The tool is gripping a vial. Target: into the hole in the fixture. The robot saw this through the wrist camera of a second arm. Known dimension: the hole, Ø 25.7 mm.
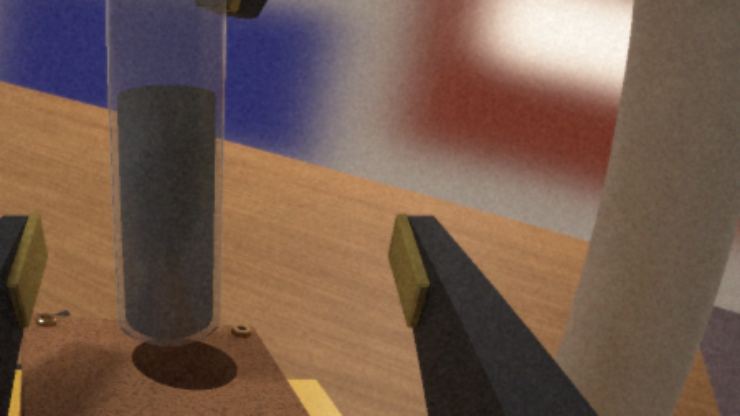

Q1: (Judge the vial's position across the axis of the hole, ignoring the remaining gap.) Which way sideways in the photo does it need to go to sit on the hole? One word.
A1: right
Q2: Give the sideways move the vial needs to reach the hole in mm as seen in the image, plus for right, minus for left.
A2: +5.2 mm
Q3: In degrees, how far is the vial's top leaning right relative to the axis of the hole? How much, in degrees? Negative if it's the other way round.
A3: -8
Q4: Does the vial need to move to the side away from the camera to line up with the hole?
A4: No
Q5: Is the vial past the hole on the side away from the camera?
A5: Yes
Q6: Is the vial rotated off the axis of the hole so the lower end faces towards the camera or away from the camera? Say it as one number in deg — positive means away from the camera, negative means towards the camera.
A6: 7
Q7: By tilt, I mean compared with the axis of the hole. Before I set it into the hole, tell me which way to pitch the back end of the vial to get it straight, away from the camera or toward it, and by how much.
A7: Away from the camera by 7°
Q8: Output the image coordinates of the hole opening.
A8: (184, 362)
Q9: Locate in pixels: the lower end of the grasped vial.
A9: (169, 321)
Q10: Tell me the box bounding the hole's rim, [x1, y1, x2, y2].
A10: [131, 337, 236, 390]
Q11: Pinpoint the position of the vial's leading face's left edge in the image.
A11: (123, 318)
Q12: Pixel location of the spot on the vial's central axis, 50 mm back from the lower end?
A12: (166, 116)
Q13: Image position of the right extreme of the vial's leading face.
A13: (215, 322)
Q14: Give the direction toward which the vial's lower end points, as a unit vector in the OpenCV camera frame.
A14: [-0.02, 0.94, 0.33]
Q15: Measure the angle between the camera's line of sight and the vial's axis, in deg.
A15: 58 deg
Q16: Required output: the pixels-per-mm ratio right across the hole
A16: 4.2
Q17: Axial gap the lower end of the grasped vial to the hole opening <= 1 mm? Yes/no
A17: no
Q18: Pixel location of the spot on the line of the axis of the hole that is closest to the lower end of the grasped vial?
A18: (190, 328)
